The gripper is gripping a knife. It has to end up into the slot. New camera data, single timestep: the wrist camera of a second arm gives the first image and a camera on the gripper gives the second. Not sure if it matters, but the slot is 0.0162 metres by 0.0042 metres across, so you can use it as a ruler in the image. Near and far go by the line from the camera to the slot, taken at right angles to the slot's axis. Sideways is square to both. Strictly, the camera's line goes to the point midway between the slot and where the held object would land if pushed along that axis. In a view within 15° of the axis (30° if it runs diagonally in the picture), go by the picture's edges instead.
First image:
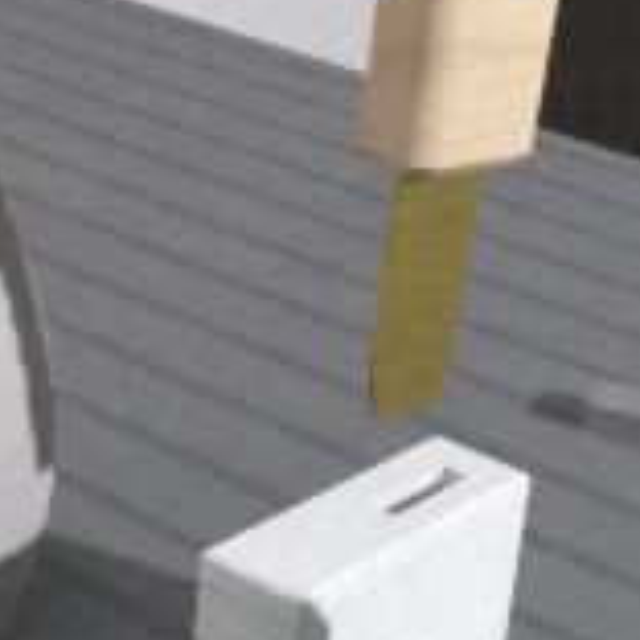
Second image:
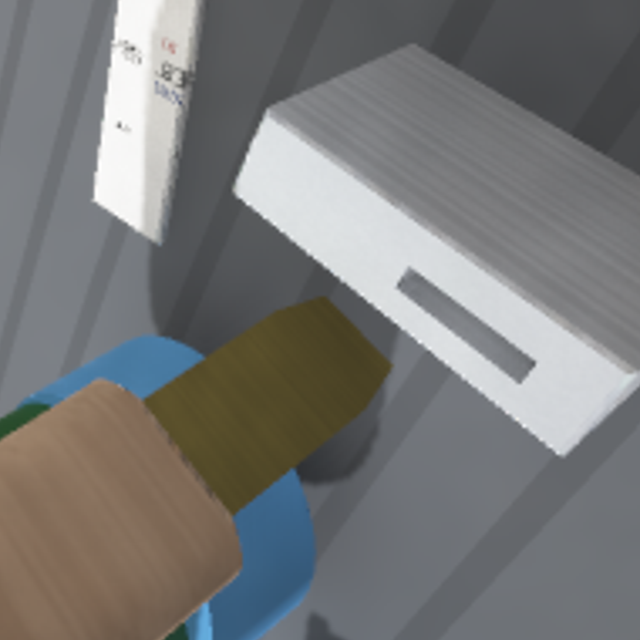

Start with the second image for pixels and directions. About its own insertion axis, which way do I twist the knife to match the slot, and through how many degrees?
Counterclockwise, through 11 degrees.
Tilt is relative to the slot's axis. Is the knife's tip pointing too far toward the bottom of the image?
No
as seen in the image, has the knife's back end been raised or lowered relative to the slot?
it's been lowered.
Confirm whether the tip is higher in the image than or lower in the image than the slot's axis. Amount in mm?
higher, 6 mm
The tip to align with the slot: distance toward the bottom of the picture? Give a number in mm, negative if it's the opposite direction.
6
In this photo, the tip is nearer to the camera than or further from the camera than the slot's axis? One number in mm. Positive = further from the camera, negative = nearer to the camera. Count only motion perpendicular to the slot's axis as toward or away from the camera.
1
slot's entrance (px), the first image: (419, 490)
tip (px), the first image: (402, 411)
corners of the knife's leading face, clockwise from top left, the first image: (370, 418), (430, 402), (433, 404), (373, 420)
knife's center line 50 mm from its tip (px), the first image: (464, 20)
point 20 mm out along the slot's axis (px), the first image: (436, 351)
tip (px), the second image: (357, 331)
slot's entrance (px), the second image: (462, 323)
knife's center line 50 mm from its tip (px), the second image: (42, 561)
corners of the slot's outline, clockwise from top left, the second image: (408, 265), (537, 362), (520, 384), (394, 287)
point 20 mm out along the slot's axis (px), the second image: (365, 393)
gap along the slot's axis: 13 mm
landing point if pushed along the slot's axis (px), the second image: (420, 288)
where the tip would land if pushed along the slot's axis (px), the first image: (391, 503)
